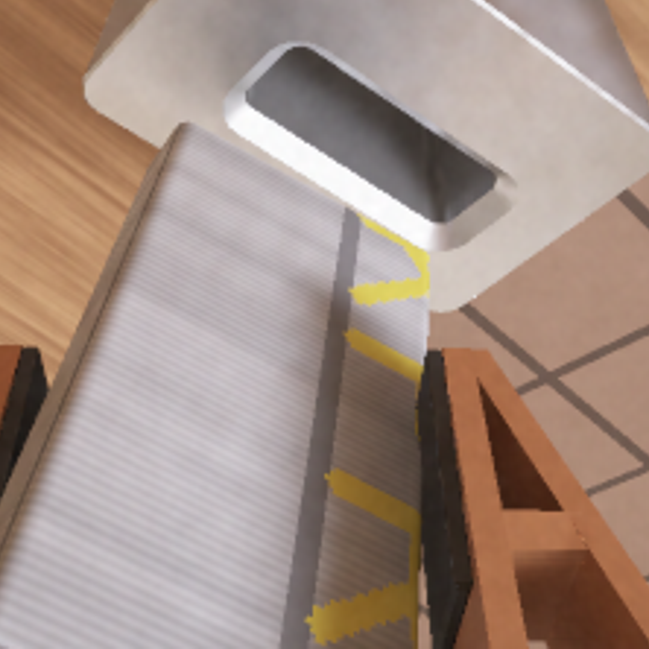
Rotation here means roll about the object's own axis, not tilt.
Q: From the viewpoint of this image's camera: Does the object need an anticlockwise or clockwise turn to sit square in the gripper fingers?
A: anticlockwise
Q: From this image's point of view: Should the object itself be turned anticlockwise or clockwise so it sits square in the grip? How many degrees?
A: 29.0 deg anticlockwise
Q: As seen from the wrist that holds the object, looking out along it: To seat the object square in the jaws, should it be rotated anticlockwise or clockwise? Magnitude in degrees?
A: 29.0 deg anticlockwise
